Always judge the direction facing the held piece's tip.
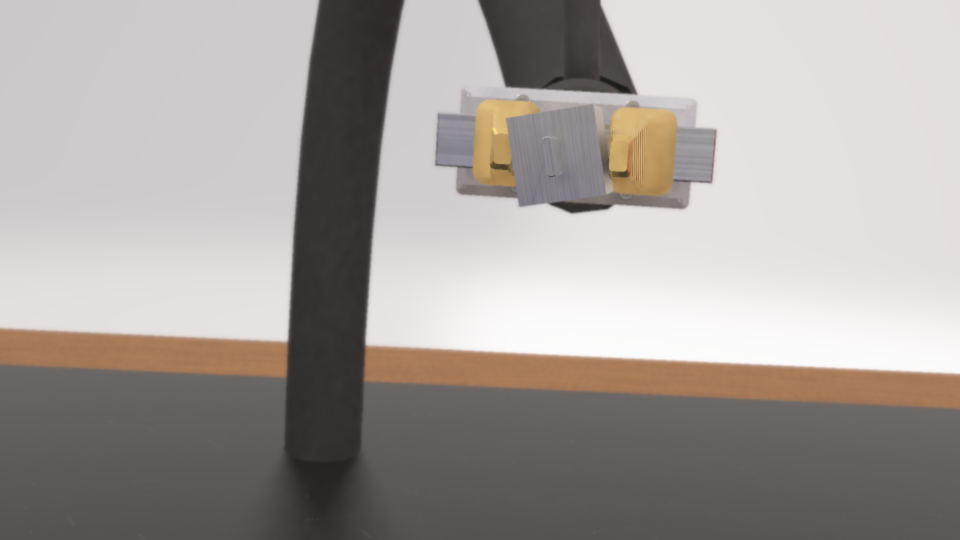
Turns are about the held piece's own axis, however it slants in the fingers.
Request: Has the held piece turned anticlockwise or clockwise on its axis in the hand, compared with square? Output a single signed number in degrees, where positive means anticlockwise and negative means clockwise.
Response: 12

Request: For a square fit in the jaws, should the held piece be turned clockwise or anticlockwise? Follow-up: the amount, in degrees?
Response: clockwise, 12°
